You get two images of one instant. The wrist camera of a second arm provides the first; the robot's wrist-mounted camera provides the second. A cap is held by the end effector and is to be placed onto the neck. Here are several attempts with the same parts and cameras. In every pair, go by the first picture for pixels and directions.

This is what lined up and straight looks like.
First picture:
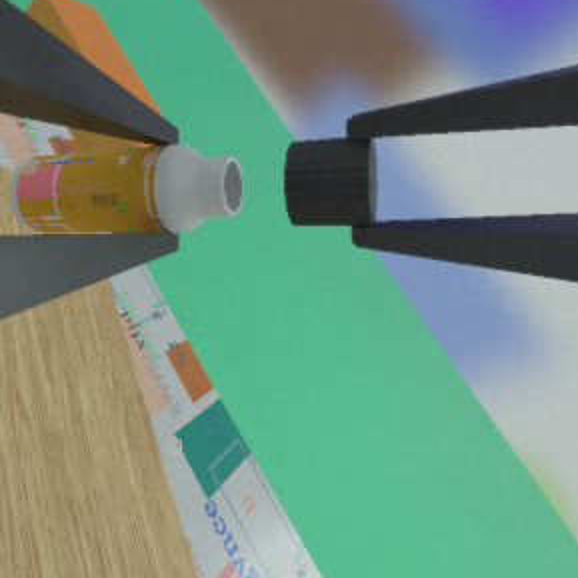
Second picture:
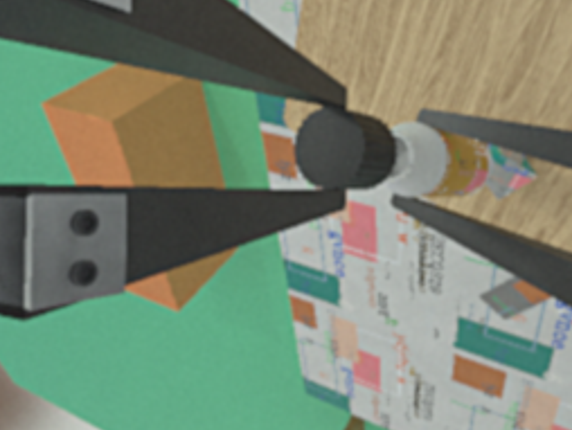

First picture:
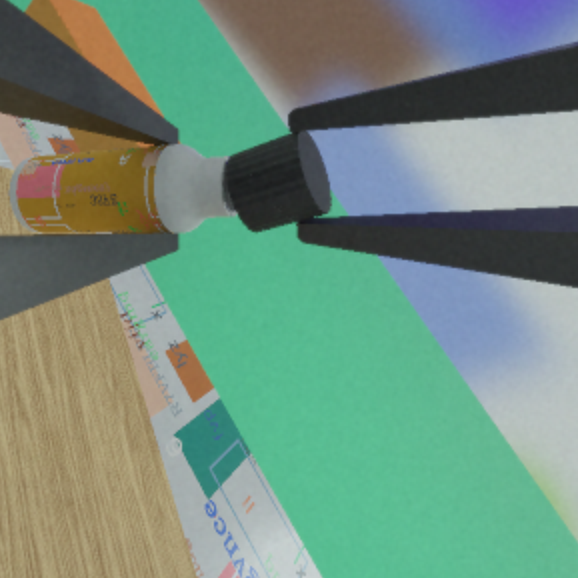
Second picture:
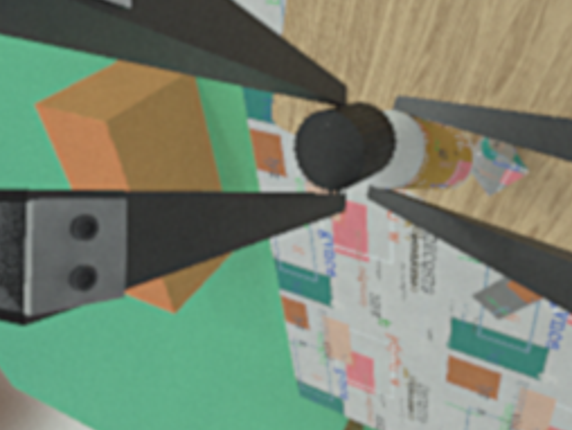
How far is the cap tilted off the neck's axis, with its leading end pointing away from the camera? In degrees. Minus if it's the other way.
+4.1
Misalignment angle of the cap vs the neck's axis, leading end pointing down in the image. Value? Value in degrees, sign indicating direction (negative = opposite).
+14.6
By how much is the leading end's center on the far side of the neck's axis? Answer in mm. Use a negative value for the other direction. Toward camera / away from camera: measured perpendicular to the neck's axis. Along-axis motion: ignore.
-2.9
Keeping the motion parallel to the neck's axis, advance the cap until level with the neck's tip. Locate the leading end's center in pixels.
(230, 193)
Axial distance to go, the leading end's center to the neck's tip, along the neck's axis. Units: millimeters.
5.9 mm

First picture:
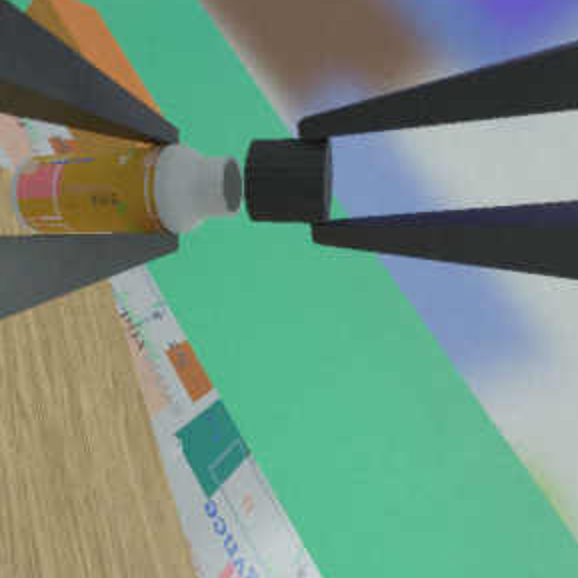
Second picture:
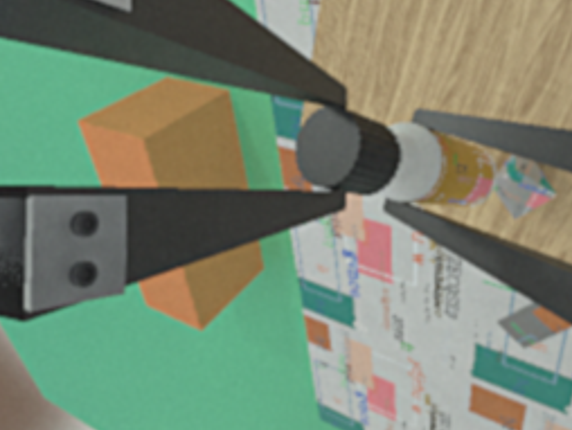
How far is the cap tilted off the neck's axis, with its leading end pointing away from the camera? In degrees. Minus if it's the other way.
-4.4
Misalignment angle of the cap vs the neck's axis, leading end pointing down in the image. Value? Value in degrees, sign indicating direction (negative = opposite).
-2.6
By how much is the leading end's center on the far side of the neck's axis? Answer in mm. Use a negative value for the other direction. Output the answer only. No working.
-1.1
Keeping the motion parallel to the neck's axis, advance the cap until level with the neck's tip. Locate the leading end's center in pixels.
(232, 182)
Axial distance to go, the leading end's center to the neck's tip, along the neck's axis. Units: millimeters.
8.3 mm

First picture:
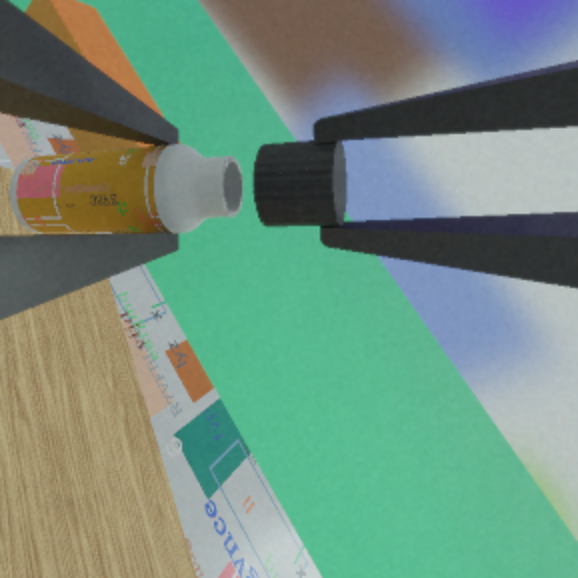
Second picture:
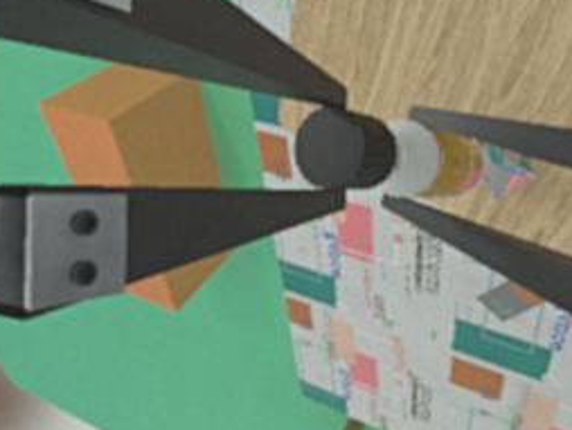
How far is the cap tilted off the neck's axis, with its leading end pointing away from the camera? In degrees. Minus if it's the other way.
0.0
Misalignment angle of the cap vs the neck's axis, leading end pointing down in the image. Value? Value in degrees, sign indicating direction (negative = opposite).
0.0
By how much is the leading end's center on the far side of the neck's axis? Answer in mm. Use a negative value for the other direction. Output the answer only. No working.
+0.2
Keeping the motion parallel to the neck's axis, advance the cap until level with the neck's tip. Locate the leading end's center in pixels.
(233, 186)
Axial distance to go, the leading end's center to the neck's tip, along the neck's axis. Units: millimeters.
12.1 mm
